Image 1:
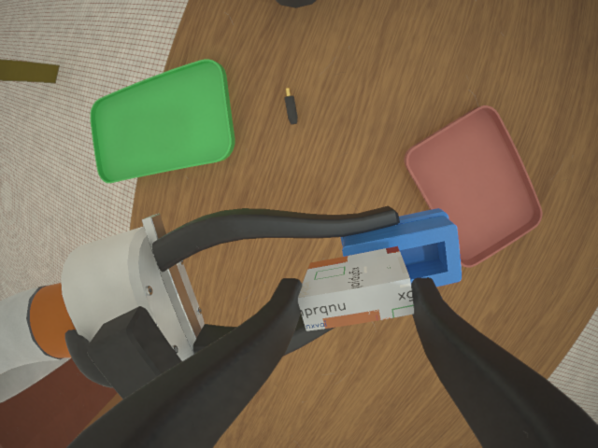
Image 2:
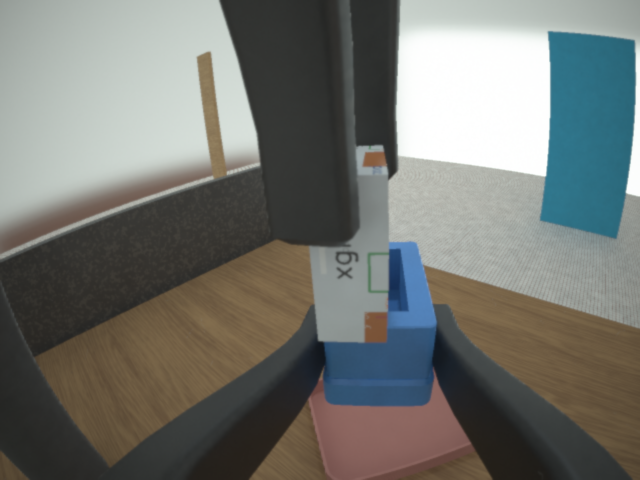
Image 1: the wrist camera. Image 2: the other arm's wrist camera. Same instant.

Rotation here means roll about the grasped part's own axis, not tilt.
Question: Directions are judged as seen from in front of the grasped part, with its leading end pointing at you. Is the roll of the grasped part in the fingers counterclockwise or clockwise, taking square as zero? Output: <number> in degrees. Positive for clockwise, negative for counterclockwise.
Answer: 11

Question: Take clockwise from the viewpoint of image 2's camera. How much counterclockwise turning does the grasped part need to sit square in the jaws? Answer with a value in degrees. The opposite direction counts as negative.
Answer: -11

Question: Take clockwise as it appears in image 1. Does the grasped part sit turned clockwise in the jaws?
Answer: no

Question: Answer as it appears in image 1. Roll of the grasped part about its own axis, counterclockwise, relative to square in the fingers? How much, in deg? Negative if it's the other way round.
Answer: 11
